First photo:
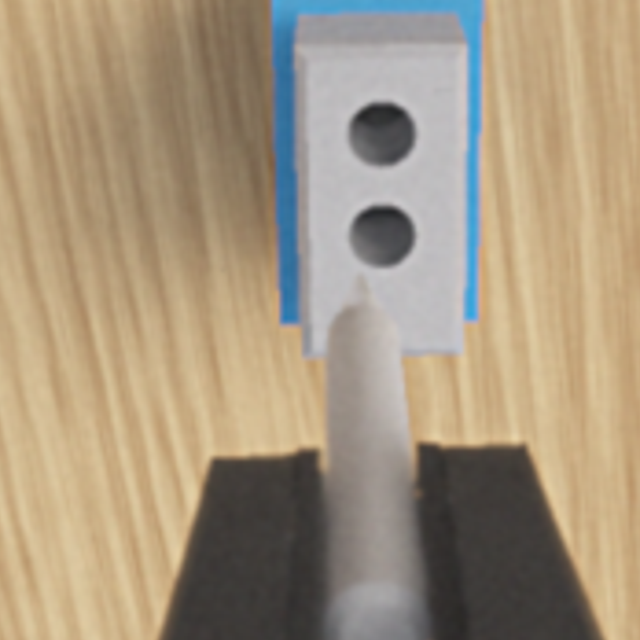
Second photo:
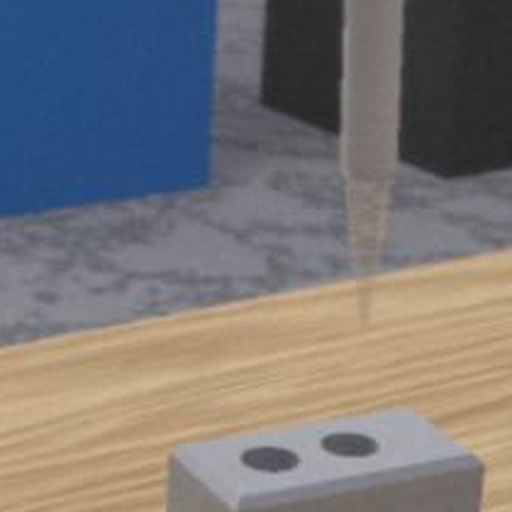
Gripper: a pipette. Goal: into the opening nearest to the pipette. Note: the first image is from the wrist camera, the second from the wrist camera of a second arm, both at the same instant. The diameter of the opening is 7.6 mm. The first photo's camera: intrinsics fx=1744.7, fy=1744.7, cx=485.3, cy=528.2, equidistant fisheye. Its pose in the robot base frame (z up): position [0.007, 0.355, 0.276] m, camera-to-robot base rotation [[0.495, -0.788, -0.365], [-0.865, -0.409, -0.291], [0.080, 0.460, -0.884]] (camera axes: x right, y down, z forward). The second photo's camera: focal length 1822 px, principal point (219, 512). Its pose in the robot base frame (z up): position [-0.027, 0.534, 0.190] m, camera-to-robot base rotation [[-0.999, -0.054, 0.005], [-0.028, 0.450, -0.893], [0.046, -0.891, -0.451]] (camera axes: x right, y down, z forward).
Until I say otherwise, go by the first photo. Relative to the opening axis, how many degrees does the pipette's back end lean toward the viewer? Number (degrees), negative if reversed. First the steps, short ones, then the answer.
Tip at (359, 278)
50 mm back along its center line: (368, 464)
If it were straight, that would be at (369, 502)
The difference has a component of 37.5 px toward the viewer
At about 12.28 px/mm, that's 37.5 / 12.28 = 3.1 mm
Its back end leans asin(3.1 / 50) = 4° that way, so its tip points away from the viewer
Answer: +4

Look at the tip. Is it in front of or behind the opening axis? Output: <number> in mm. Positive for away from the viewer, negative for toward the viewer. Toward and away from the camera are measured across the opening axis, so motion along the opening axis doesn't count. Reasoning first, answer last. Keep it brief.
The first photo: tip at (359, 278), opening at (382, 236)
The second photo: tip at (363, 323), opening at (349, 445)
Let g be the gap along the axis, d the offset away from the first photo's camera, and s the offset to the right in the first photo
s ≈ -2.6 mm
In the first photo it looks 4.0 mm out along the axis: 0.31 g + 0.95 d + 0.02 s = 4.0
In the second photo it looks 14.8 mm out along the axis: 0.91 g + 0.24 d + 0.34 s = 14.8
Solving: g = 17.6 mm, d = -1.5 mm
Answer: -1.5

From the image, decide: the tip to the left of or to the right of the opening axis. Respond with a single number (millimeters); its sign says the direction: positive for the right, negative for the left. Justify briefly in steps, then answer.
Tip at (359, 278), opening at (382, 236)
Gap along the axis ≈ 17.6 mm
Pushed straight in, it lands at (357, 225)
Its miss has a component of 24.0 px to the left
Scale that way ≈ 9.15 px/mm
Offset = 24.0 / 9.15 = 2.6 mm
Answer: -2.6
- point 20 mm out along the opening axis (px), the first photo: (387, 298)
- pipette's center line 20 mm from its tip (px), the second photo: (368, 163)
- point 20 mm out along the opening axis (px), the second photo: (362, 296)
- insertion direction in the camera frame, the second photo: [-0.05, 0.89, 0.45]
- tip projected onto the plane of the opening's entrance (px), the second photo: (352, 454)
